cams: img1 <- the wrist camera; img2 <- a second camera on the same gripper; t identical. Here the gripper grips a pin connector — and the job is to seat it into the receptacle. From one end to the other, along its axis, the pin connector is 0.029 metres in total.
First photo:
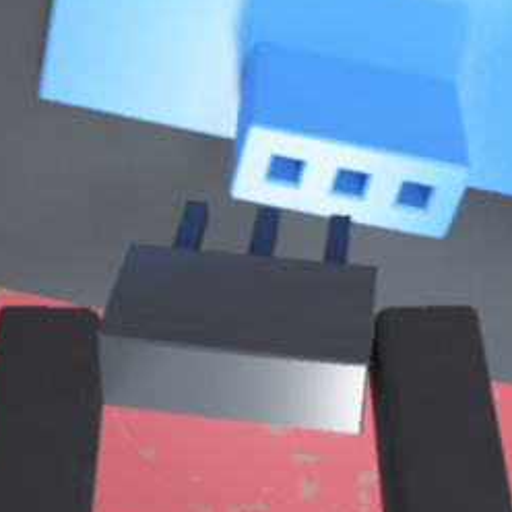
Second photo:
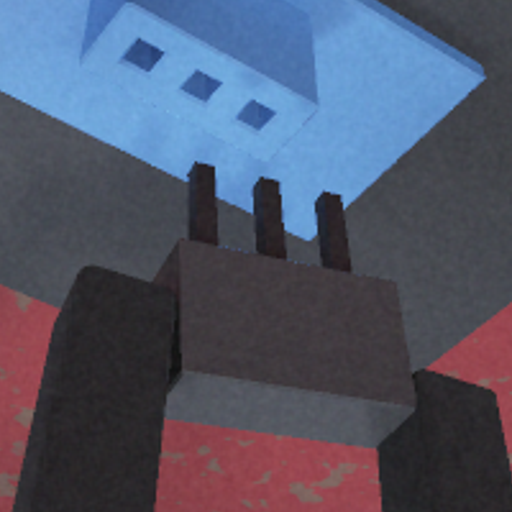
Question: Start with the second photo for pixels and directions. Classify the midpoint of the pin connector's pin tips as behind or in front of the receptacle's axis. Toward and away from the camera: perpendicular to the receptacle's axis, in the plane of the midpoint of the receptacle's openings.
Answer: behind

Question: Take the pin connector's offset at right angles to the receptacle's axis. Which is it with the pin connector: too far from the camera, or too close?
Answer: Too far from the camera, 6.2 mm.

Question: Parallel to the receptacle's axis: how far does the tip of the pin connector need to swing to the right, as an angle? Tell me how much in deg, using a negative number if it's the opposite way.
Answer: 3

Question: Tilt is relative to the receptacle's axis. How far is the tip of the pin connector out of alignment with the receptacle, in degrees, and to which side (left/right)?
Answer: 3 degrees, left

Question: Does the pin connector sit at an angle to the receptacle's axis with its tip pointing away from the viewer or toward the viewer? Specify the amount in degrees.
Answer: toward, 7°

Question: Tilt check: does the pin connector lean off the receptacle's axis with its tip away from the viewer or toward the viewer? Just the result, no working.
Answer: toward

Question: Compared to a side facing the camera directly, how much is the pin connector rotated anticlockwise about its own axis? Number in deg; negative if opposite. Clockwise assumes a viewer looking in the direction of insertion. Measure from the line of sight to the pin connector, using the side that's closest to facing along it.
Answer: -27

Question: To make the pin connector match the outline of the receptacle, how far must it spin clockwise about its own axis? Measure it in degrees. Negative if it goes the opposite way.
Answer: 12
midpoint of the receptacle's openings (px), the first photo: [350, 184]
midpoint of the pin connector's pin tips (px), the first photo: [268, 216]
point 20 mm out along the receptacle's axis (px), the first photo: [353, 300]
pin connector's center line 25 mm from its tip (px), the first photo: [235, 363]
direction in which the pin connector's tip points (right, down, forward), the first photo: [0.15, -0.43, 0.89]
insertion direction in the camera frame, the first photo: [0.06, -0.52, 0.85]
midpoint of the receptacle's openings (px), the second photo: [201, 88]
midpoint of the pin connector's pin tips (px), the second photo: [265, 184]
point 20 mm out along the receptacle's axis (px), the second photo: [196, 210]
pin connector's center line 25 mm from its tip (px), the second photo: [282, 381]
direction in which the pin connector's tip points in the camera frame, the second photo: [-0.07, -0.72, 0.69]
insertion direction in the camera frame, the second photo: [-0.03, -0.63, 0.78]
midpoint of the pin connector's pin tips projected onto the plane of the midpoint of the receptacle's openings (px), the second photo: [264, 128]
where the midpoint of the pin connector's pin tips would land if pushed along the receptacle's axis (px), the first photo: [271, 163]

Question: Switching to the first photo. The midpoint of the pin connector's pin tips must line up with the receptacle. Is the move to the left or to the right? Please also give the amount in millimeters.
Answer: right, 9.3 mm
